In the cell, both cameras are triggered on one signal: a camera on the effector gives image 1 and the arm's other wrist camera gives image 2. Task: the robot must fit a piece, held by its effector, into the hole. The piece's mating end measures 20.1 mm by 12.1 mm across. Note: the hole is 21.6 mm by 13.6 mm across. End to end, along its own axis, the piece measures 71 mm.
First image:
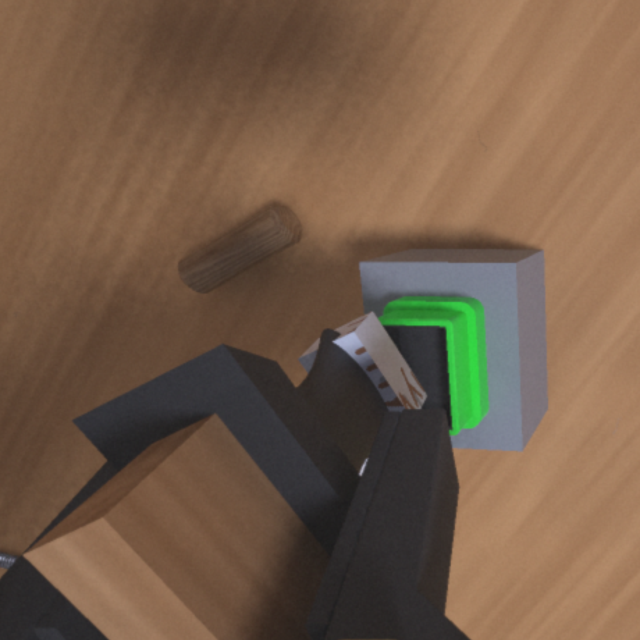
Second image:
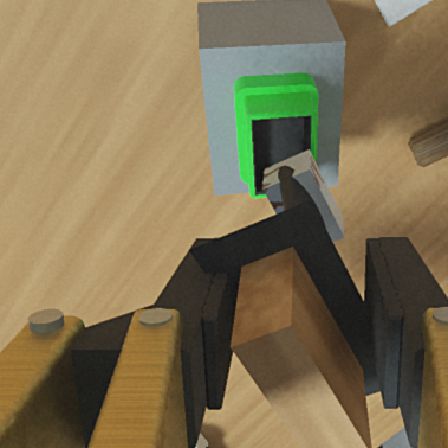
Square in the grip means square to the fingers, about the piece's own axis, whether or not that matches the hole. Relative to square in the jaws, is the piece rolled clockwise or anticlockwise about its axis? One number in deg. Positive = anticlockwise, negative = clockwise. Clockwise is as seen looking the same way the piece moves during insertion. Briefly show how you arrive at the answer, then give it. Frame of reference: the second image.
Across its tip, its midline runs from (283, 199) to (325, 182)
Square in the fingers, that would run from (281, 190) to (327, 190)
So it's rolled about 25° anticlockwise
Answer: 25

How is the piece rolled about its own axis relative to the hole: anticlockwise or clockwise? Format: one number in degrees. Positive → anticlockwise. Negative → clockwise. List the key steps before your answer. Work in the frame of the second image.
Across its tip, its midline runs from (283, 199) to (325, 182)
Matched to the hole, that would run from (281, 190) to (327, 190)
So it's rolled about 25° anticlockwise
Answer: 25

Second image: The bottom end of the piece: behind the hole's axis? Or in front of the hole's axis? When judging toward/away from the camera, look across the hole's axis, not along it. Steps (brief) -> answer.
The second image: tip at (304, 190), hole at (282, 157)
The first image: tip at (375, 364), hole at (415, 378)
Let g be the gap along the axis, d the offset away from the second image's camera, and s the offset to the right in the second image
s ≈ 3.7 mm
In the second image it looks 9.3 mm out along the axis: 0.56 g + 0.83 d - 0.02 s = 9.3
In the first image it looks 4.6 mm out along the axis: 0.46 g - 0.38 d + 0.8 s = 4.6
Solving: g = 8.3 mm, d = 5.7 mm
Answer: behind

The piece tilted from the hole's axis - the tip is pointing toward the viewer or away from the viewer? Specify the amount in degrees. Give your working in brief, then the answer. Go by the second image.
If it were straight, the piece would be seen about 37° from end-on
It's seen about 28° from end-on
Its tail end leans 37 - 28 = 9° toward the viewer, so its tip points away from the viewer
Answer: 9° away

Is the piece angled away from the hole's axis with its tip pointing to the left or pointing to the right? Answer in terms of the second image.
right

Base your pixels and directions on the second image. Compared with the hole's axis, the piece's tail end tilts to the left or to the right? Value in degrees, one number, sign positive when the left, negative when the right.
6

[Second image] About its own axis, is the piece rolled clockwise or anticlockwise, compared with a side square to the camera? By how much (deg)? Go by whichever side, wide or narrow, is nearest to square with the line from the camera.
24° anticlockwise

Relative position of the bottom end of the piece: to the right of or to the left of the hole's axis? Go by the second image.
right

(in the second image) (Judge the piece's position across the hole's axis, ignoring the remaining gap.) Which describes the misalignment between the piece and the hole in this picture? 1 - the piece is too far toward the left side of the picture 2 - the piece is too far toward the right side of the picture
2

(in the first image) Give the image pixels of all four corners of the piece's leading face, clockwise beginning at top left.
(324, 336), (373, 312), (425, 392), (377, 414)

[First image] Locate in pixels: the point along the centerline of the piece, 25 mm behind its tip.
(332, 426)

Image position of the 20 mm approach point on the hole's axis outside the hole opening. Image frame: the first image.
(374, 408)

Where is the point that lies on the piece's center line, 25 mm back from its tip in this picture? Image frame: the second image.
(304, 244)

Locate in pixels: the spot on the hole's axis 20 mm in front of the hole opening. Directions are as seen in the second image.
(291, 204)

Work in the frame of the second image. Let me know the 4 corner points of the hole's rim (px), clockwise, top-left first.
(253, 121), (308, 118), (307, 189), (257, 193)

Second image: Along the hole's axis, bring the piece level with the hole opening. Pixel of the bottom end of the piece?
(299, 172)

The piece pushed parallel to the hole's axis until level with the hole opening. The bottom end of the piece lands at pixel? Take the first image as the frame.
(393, 354)

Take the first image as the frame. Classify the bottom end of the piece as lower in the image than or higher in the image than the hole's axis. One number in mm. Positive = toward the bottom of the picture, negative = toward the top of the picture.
-5.0

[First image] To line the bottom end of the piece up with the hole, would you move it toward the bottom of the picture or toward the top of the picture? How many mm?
5.0 mm down

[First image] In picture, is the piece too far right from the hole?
No

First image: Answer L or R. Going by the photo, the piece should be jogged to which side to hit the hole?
R

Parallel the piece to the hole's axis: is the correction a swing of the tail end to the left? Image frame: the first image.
yes
